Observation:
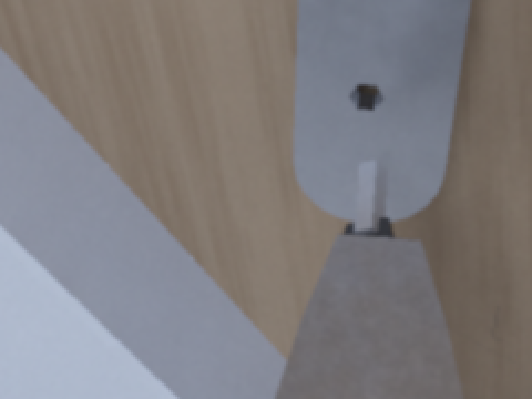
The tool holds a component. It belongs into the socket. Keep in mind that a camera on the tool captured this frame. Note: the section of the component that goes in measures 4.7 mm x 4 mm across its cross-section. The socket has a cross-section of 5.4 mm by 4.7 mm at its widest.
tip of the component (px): (372, 171)
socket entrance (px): (366, 97)
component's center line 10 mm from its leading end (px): (369, 218)
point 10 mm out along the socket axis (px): (361, 136)
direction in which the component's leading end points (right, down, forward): [0.10, -0.70, 0.70]
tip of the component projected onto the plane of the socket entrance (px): (378, 121)
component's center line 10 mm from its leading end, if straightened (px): (366, 215)
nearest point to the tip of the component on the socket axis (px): (360, 146)
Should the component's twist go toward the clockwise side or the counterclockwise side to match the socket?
clockwise
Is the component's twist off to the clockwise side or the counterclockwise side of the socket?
counterclockwise
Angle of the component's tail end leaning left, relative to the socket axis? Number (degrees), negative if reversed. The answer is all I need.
-2
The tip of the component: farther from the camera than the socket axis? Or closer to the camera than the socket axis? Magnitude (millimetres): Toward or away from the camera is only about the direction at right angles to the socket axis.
4.3 mm farther
